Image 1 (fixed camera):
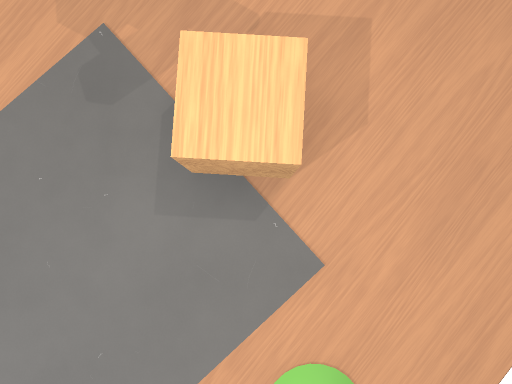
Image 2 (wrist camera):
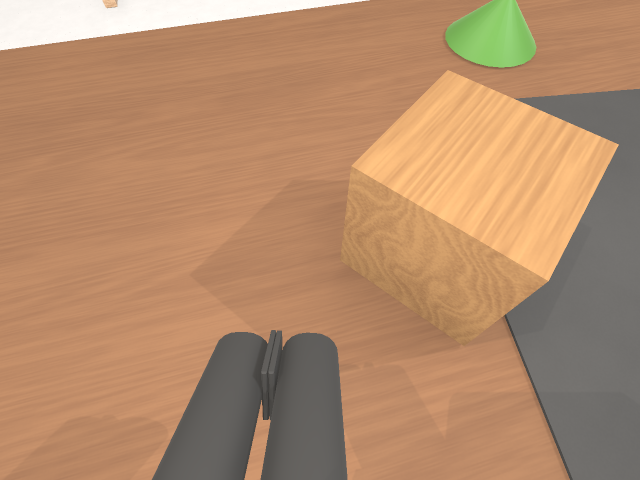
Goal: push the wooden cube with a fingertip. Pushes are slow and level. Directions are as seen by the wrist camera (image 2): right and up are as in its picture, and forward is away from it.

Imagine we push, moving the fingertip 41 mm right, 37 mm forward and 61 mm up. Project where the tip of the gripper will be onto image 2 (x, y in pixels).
(406, 143)

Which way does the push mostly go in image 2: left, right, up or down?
up

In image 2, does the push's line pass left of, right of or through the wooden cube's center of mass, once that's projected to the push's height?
Left of it

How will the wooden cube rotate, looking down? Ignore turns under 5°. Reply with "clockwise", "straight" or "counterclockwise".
clockwise
